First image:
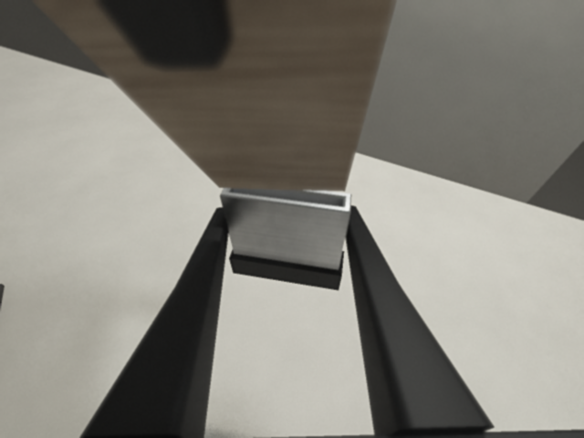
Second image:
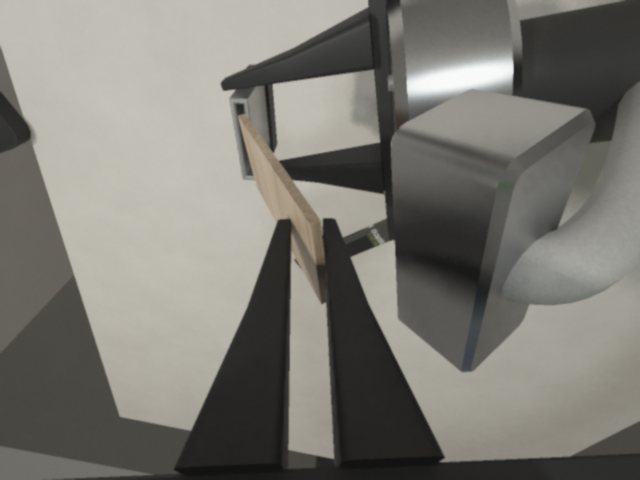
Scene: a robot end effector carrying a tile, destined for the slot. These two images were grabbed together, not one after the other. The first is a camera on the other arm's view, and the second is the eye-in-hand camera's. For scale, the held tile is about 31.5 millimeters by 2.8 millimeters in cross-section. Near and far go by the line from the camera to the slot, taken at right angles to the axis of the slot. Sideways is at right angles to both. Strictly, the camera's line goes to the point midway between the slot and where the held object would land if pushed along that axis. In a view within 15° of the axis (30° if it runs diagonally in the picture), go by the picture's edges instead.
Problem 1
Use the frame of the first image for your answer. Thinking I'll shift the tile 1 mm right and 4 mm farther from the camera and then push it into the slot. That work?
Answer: No. Tilt the tile's tail end 6° right and 28° farther from the camera, pivoting on its tip. Roll it 6° clockwise, as seen from its tail end. Then make that move, and slide it straight in.

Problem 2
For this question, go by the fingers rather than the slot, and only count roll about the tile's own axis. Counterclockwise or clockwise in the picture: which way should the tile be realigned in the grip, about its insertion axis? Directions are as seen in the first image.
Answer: clockwise
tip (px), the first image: (281, 184)
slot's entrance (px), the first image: (285, 194)
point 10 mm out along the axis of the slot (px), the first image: (285, 165)
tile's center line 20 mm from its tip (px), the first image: (268, 149)
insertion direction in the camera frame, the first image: [0.00, 0.66, 0.75]
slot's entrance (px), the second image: (244, 143)
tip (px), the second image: (251, 153)
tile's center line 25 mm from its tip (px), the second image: (270, 184)
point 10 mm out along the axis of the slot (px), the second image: (238, 155)
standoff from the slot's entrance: 8 mm
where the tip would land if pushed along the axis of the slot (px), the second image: (255, 144)
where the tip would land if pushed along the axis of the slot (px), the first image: (281, 205)
